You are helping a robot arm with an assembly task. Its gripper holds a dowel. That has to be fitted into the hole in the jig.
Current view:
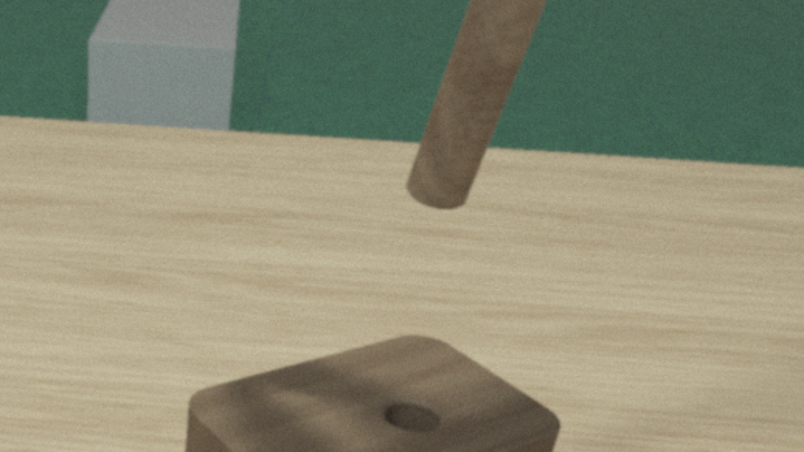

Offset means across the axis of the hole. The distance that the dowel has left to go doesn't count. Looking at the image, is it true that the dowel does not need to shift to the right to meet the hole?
No
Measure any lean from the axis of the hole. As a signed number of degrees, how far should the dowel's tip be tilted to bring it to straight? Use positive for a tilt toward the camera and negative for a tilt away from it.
+6°
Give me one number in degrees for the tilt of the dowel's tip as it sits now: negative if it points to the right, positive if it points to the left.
+8°
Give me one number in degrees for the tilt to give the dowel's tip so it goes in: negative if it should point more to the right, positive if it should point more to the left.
-8°
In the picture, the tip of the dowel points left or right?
left
